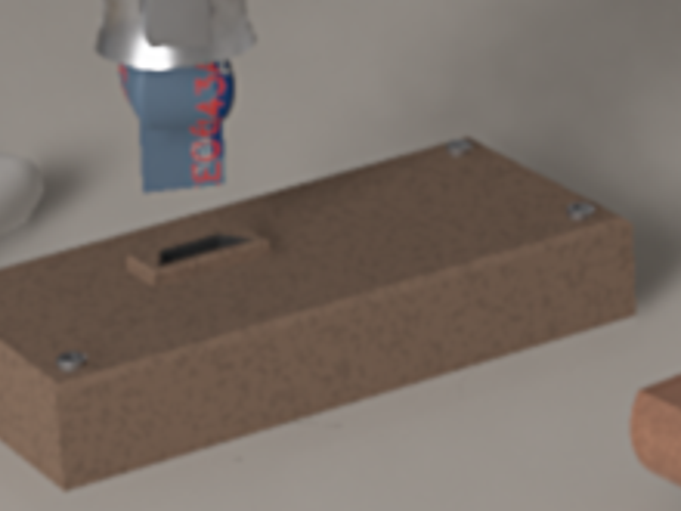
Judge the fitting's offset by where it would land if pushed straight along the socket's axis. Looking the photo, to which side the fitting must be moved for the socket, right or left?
Right
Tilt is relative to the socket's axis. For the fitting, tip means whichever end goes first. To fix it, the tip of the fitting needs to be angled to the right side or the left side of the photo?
It needs to be angled to the right side.
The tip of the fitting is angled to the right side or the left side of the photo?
It is angled to the left side.
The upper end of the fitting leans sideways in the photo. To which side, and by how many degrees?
Right, 2°
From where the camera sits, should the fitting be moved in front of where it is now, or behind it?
behind
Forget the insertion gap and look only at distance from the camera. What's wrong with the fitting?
Too close to the camera.
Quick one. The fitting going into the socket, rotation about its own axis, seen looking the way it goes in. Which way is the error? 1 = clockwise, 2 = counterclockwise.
1
